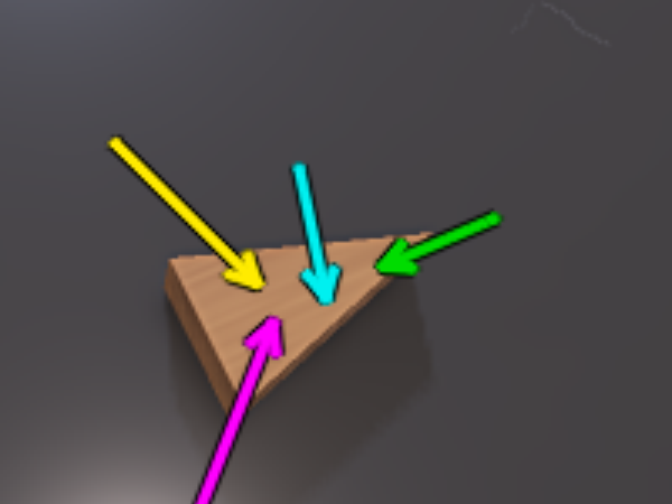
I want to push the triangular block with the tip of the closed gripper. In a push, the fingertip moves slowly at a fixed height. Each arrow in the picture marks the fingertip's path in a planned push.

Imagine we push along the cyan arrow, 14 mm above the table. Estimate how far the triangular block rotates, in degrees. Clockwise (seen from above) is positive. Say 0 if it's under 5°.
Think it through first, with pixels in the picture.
The push goes from (299, 168) to (326, 298).
In the picture, it goes mostly down.
The center of mass is at (275, 311). Projected to the push's height, it's at (279, 303).
The push's line passes right of the center of mass.
Pushing down, right of the center of mass, turns it clockwise.
Answer: 21
